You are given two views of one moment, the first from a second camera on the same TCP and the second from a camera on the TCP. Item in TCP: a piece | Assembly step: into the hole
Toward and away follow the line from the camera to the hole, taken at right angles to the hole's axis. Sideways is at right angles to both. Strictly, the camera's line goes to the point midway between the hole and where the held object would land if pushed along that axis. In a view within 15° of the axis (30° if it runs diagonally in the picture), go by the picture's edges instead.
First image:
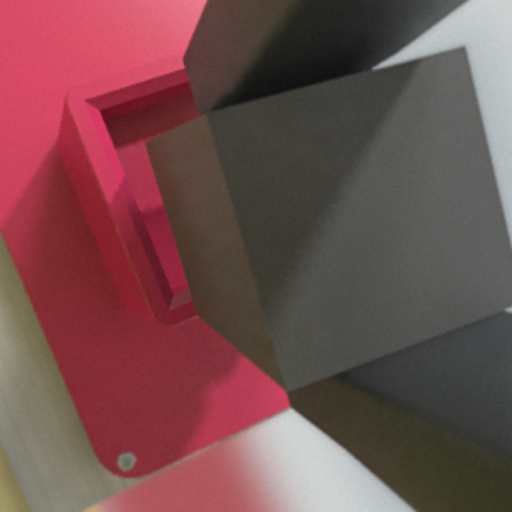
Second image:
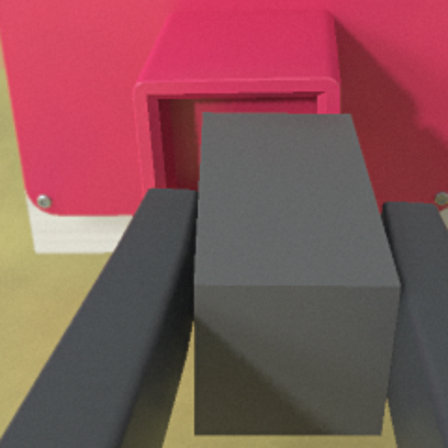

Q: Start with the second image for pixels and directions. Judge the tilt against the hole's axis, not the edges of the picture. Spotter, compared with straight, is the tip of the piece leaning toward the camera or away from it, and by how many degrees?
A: Toward the camera, 2.4°
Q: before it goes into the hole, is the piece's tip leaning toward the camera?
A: yes
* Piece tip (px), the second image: (273, 176)
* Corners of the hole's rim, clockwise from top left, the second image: (156, 103), (317, 100), (319, 239), (169, 239)
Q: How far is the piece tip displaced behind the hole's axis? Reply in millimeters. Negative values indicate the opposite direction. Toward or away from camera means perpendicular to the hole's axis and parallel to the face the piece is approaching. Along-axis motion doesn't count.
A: -2.0
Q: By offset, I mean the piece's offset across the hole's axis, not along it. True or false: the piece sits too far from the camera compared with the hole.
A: False
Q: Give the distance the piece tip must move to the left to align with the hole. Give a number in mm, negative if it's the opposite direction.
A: +7.2
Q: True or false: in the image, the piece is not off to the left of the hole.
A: True
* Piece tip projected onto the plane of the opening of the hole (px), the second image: (274, 168)
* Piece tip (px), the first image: (255, 205)
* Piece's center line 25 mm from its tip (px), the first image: (298, 208)
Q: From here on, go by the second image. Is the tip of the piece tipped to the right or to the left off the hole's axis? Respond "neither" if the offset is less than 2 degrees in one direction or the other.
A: Left
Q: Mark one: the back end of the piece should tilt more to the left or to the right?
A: left
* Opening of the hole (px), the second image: (240, 172)
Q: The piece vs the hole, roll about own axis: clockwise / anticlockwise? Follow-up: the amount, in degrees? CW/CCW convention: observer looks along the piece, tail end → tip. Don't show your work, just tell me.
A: 4.2 degrees clockwise
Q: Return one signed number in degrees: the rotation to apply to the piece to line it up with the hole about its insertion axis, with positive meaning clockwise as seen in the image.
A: -4.2
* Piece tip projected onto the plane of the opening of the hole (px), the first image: (250, 206)
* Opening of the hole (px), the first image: (229, 169)
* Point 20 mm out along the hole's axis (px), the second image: (233, 222)
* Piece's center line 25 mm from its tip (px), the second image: (281, 249)
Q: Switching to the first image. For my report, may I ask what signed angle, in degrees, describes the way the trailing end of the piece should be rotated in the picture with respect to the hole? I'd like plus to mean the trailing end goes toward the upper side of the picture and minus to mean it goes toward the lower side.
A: +4.7°
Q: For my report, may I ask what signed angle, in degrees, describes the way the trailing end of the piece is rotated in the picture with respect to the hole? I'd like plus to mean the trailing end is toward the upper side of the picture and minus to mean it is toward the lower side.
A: -4.7°
